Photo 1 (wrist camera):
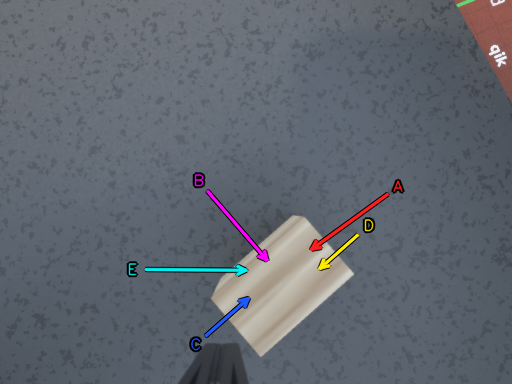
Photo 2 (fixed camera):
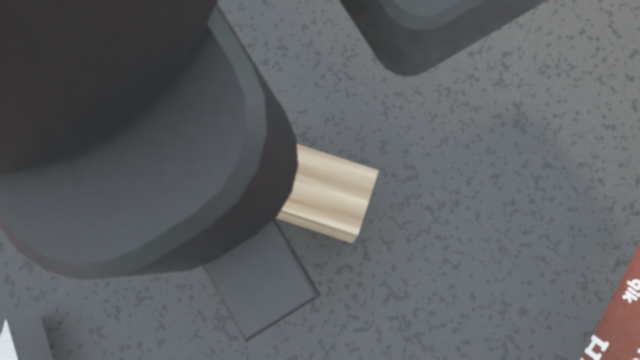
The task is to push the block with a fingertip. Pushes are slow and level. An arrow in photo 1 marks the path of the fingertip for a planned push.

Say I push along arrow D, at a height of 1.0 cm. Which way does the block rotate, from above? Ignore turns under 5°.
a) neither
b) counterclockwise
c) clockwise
c
